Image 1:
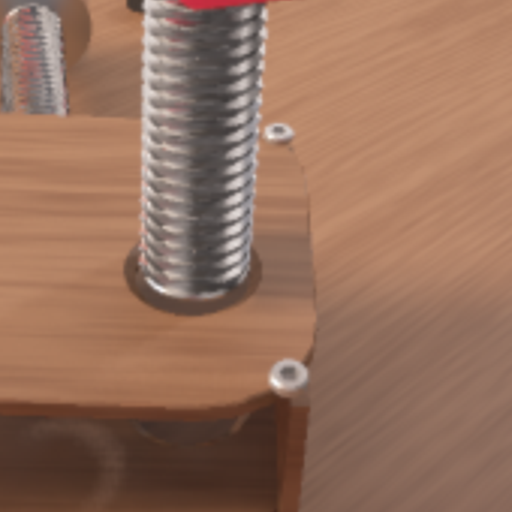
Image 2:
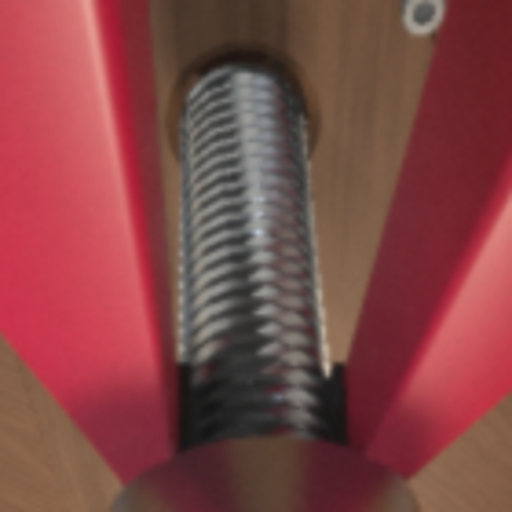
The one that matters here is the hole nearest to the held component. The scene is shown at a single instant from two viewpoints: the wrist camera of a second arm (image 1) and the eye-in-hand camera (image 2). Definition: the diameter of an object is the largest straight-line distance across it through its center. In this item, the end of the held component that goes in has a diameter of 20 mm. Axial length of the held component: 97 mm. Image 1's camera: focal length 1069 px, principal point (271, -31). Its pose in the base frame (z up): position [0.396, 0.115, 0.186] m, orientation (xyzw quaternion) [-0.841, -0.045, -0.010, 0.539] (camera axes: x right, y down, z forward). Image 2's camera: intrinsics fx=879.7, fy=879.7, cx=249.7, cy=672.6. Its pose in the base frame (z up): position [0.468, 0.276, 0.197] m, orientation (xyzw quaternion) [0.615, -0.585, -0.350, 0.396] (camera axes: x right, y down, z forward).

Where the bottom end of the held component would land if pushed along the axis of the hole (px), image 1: (195, 267)
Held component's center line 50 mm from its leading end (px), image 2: (253, 356)
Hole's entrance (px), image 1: (193, 267)
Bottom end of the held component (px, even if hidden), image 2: (242, 124)
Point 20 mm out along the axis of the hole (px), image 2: (247, 209)
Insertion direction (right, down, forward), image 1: [-0.06, 0.91, 0.42]
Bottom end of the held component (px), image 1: (195, 266)
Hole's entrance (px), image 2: (243, 125)
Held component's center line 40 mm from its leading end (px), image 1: (203, 74)
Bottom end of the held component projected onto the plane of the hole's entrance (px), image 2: (242, 123)
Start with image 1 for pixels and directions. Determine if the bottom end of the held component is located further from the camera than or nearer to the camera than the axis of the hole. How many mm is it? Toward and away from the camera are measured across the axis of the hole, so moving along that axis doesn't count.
Further, 0.2 mm
